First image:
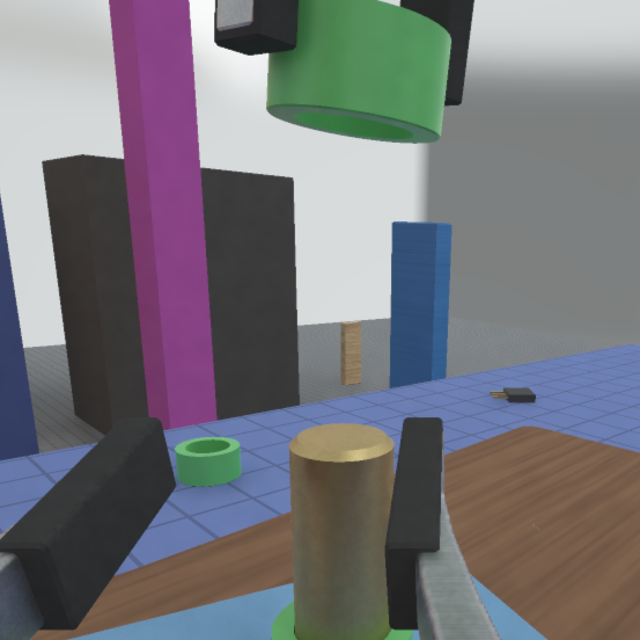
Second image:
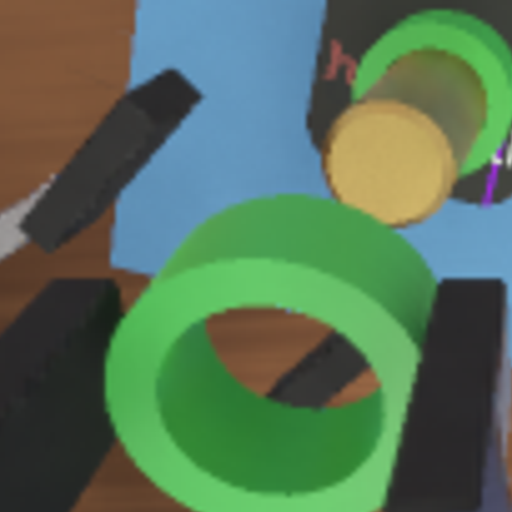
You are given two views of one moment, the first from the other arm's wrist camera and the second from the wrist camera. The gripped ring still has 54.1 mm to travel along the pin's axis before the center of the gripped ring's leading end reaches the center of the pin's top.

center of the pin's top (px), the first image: (342,436)
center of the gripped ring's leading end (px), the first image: (355,126)
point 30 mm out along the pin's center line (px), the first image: (341,273)
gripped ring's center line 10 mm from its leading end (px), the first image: (360,60)
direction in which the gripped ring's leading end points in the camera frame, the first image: [-0.13, 0.95, 0.28]
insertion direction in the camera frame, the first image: [-0.04, 0.96, 0.28]
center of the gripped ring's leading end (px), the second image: (306,325)
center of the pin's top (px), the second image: (385,169)
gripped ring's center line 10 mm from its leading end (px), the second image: (283,376)
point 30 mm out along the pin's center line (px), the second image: (334,241)
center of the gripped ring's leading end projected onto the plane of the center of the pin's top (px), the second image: (407,169)
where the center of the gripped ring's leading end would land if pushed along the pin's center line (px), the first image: (355,433)
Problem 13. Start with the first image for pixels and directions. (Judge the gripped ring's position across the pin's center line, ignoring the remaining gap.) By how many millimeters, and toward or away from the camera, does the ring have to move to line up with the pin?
1.9 mm toward the camera.
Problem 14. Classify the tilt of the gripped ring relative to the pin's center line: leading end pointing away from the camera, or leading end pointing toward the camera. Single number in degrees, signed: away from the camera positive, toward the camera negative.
+0.8
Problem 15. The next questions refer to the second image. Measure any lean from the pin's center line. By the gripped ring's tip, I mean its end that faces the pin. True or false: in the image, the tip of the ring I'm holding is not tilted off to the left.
False
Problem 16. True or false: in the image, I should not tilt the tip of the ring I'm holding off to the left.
True
